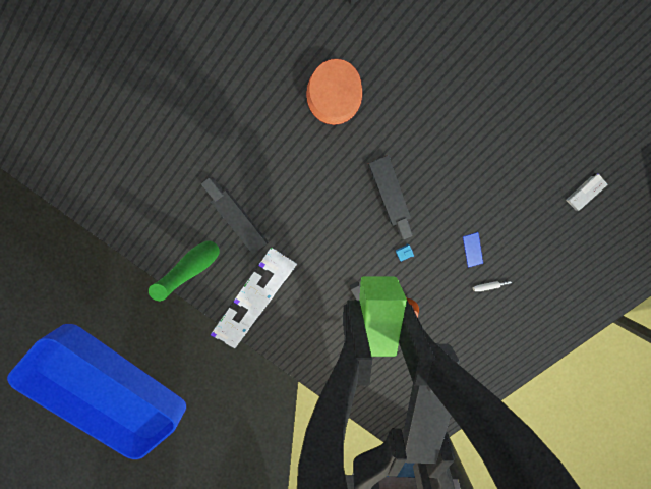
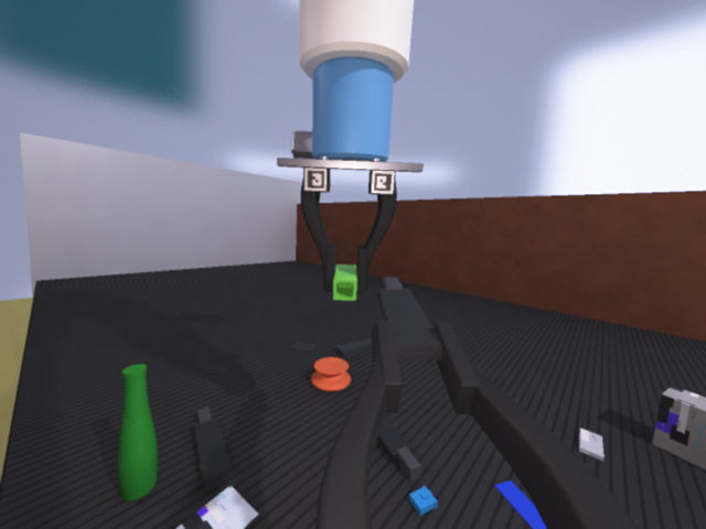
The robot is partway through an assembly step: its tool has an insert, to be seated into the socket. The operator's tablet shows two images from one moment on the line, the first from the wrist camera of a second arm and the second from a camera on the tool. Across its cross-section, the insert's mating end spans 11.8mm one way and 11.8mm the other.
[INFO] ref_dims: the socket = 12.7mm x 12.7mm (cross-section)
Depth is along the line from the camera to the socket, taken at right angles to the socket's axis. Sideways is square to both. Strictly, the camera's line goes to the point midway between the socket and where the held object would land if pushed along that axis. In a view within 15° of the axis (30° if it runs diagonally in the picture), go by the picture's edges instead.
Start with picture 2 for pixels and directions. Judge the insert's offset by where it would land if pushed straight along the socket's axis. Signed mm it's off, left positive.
-34 mm
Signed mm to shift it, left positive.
34 mm
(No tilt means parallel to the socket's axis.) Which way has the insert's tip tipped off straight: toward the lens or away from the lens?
Away from the lens, by 2°.
